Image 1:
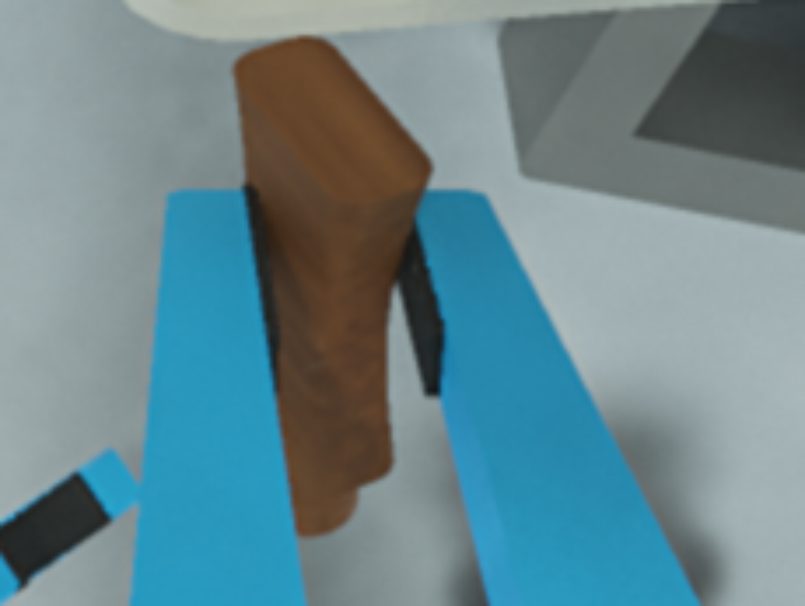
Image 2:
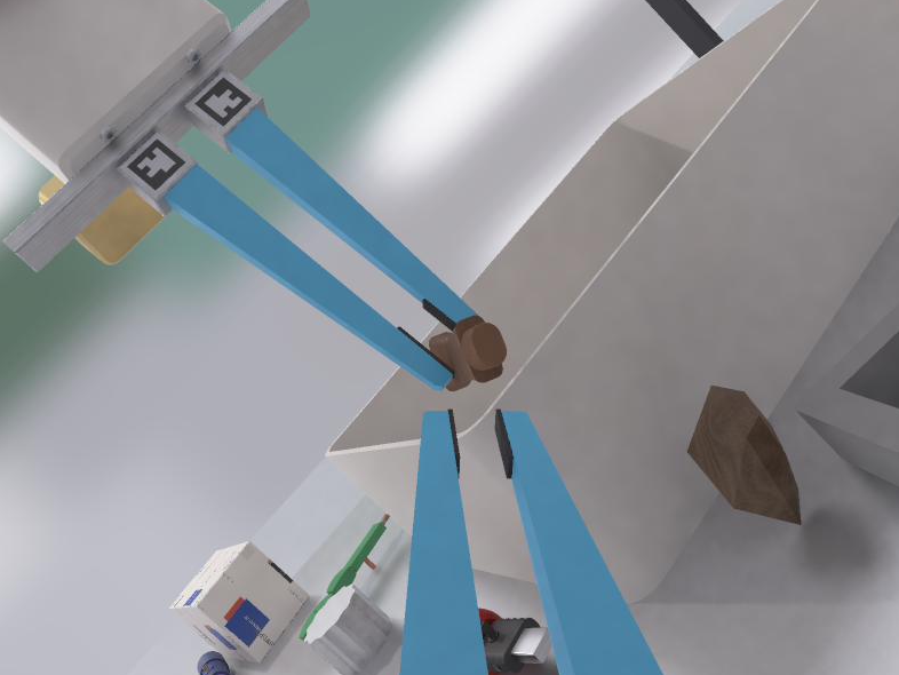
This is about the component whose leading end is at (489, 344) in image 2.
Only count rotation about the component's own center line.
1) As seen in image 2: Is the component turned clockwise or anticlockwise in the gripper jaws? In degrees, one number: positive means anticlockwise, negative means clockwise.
-26

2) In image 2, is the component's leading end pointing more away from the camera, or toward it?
toward

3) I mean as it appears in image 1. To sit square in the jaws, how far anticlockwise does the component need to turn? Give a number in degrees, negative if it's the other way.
-26

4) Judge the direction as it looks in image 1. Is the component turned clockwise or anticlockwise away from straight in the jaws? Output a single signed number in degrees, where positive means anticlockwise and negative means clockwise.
26

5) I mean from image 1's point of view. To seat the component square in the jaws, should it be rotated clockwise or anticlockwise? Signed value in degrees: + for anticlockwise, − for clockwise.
-26
